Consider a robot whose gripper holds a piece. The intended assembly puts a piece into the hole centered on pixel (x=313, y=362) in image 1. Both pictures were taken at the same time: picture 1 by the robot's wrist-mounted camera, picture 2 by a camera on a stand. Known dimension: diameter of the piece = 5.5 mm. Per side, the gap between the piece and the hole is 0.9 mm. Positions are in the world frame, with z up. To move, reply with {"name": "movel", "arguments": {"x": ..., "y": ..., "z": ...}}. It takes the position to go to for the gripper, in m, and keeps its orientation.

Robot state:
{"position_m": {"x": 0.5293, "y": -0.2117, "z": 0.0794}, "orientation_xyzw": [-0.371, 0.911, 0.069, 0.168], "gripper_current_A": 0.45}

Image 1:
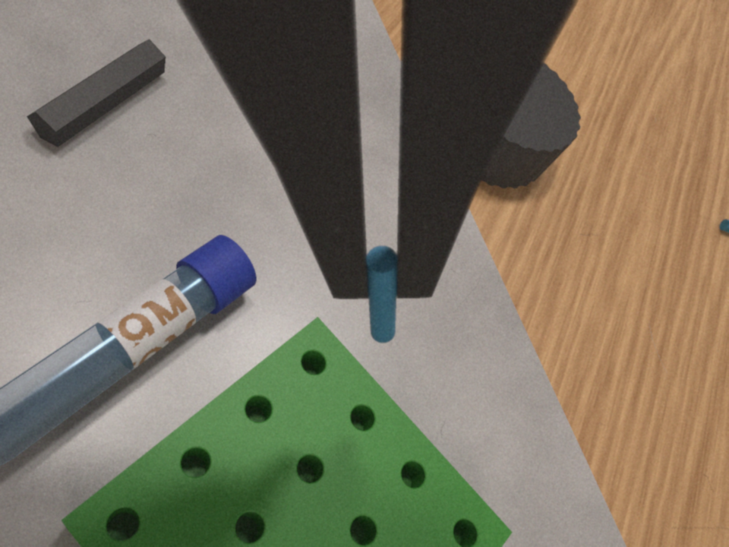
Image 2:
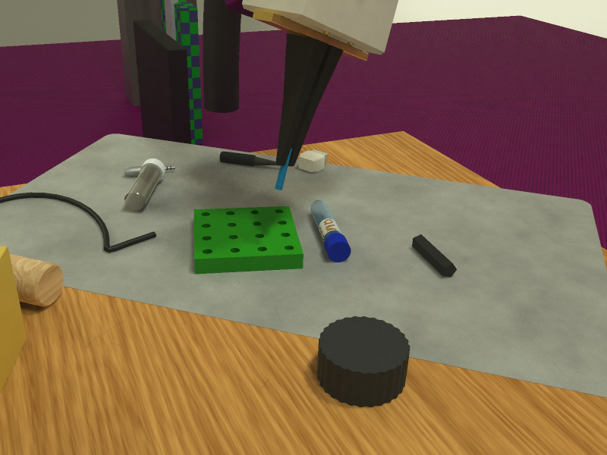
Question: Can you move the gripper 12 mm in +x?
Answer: {"name": "movel", "arguments": {"x": 0.5413, "y": -0.2117, "z": 0.0794}}

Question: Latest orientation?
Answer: [-0.371, 0.911, 0.069, 0.168]
